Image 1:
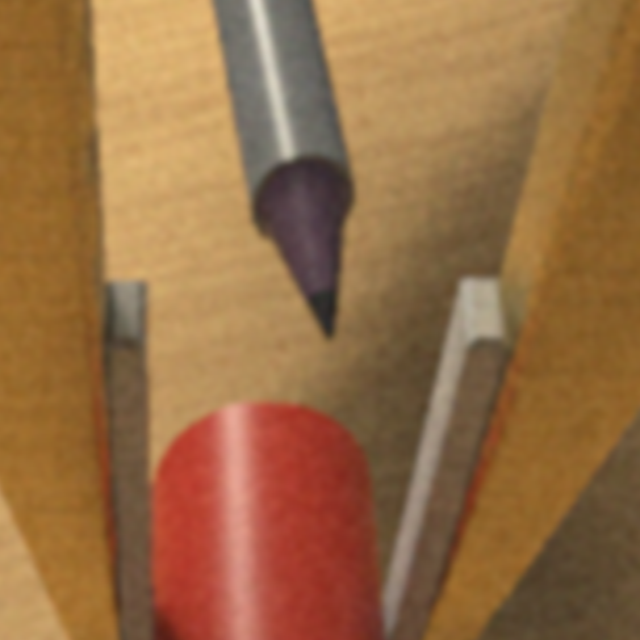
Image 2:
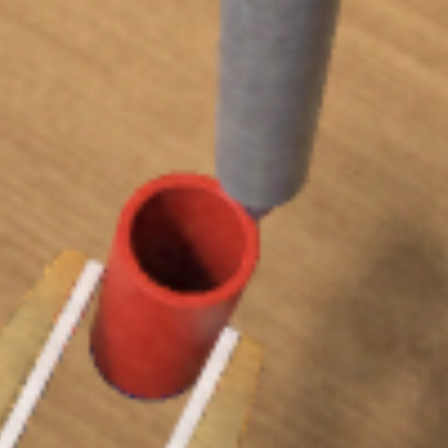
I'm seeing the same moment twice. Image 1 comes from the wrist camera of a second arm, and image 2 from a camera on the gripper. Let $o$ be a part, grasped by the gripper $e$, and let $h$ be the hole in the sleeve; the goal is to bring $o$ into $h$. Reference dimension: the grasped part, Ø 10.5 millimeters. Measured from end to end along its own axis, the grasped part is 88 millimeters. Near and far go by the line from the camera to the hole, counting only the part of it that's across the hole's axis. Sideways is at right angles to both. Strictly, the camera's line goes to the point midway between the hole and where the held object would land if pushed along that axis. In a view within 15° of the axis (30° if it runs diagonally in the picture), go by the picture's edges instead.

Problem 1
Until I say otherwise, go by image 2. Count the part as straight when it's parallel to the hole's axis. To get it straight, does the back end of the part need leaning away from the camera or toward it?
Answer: Away from the camera
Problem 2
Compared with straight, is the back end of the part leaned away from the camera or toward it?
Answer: Toward the camera
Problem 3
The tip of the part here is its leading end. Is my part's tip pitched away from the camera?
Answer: Yes.
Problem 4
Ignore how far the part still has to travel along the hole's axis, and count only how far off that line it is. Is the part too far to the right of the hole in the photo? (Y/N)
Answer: Y
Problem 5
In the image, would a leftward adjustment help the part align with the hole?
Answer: Yes
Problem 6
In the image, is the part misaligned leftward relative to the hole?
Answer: No
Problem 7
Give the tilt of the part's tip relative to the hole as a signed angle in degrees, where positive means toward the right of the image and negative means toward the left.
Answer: +6.6°
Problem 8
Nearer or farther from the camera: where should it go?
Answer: farther
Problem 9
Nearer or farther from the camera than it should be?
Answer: nearer
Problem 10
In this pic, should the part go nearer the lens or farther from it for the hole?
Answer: Farther
